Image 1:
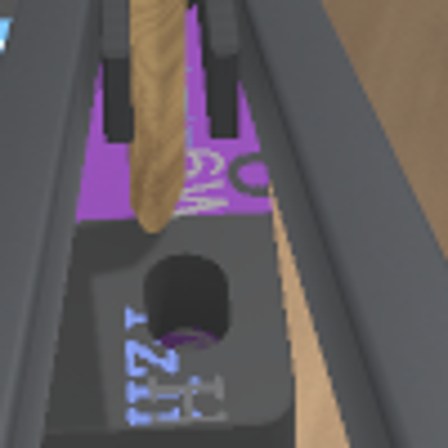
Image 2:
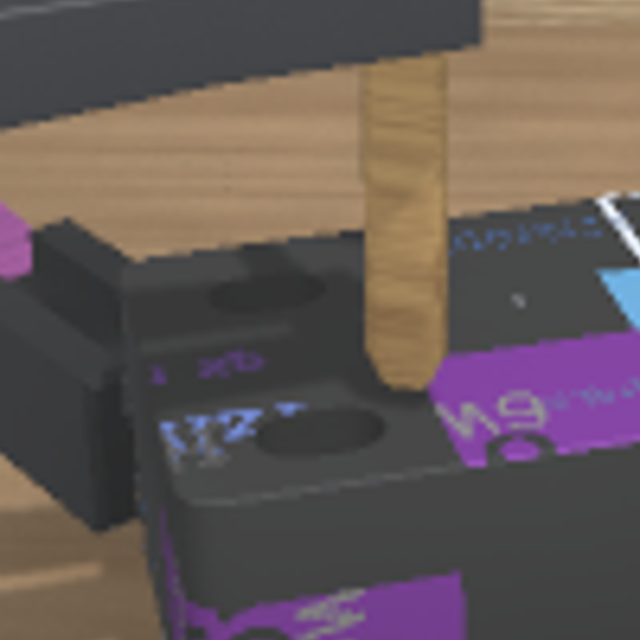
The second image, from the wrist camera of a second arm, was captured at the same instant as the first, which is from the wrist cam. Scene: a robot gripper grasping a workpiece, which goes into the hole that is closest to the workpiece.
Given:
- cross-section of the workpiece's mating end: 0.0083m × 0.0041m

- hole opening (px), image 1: (186, 301)
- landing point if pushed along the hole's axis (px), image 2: (406, 407)
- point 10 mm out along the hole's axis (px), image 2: (314, 343)

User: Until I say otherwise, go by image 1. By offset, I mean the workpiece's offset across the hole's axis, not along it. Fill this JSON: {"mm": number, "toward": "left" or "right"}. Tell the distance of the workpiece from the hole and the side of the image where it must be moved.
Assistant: {"mm": 3, "toward": "right"}

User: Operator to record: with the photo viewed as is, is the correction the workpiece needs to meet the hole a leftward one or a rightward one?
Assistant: Rightward
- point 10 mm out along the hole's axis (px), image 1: (183, 235)

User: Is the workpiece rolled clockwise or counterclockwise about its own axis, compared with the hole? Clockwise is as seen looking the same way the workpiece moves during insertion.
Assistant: clockwise

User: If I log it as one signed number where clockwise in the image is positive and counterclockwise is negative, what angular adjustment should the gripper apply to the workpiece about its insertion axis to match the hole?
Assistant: -30.1°

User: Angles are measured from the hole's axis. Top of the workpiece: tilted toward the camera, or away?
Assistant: Away

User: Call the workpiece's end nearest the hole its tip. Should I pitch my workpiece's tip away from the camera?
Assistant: Yes.
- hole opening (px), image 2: (320, 432)
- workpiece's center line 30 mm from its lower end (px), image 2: (405, 108)
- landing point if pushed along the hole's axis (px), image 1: (159, 235)

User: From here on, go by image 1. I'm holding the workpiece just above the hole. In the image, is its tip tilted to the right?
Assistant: No

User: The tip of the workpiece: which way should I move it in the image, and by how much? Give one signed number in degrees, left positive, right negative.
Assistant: -2.0°

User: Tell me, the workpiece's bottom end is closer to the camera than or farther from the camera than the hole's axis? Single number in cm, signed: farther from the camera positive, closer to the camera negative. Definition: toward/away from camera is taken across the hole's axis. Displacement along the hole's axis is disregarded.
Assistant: 0.9

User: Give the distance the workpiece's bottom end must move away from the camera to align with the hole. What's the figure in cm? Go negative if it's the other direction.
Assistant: -0.9
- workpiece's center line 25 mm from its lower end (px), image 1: (156, 36)
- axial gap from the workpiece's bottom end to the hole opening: 0.3 cm
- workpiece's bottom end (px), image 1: (158, 217)
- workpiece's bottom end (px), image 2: (405, 381)

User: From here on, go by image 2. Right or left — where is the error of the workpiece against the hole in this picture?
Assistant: Right

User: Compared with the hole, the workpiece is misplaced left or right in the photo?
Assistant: Right
